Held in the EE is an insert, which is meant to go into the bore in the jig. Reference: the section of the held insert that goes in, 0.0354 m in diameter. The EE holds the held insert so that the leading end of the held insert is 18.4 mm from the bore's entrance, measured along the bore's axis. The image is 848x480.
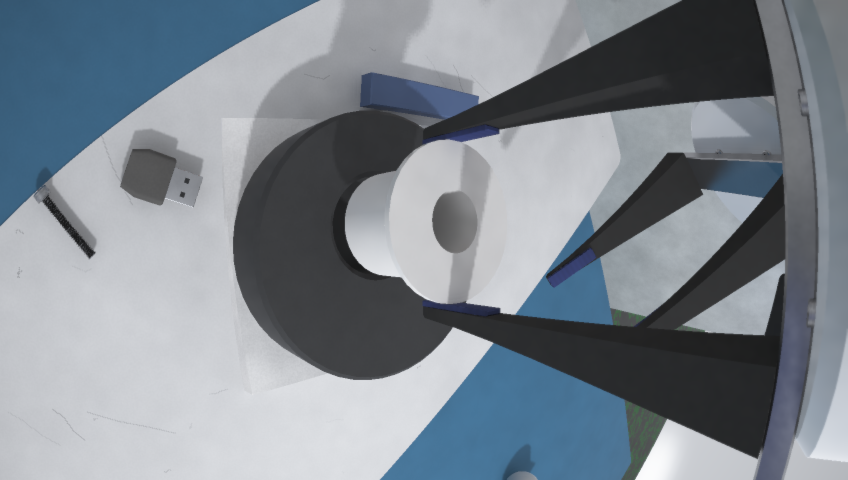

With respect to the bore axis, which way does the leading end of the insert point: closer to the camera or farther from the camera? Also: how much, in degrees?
0°
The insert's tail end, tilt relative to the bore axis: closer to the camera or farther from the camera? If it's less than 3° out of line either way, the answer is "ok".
ok
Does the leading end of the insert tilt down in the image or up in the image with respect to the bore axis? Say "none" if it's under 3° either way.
none
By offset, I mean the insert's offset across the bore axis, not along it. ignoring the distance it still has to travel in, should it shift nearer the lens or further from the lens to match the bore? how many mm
further from the lens, 8.5 mm
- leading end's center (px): x=388, y=224
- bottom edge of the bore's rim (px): x=379, y=275
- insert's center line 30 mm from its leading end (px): x=449, y=221
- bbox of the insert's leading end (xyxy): [344, 174, 427, 275]
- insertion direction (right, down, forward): [-0.65, -0.02, 0.76]
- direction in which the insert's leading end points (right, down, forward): [-0.65, 0.00, 0.76]
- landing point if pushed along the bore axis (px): x=360, y=224
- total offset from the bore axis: 8.5 mm
